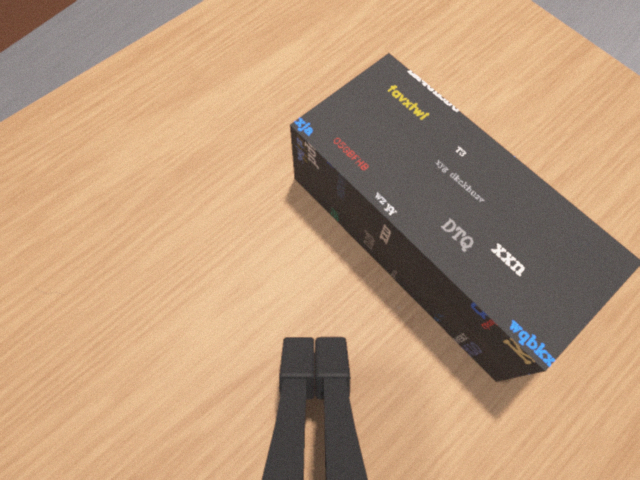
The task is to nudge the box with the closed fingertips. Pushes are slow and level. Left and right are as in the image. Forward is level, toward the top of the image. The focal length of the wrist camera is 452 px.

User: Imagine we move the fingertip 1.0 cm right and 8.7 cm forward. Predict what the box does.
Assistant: It slides, and turns clockwise by about 30° (seen from above).

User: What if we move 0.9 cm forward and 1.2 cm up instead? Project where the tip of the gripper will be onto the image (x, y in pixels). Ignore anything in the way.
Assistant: (314, 310)

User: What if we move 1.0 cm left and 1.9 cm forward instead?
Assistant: (284, 288)

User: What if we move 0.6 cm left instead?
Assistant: (295, 347)
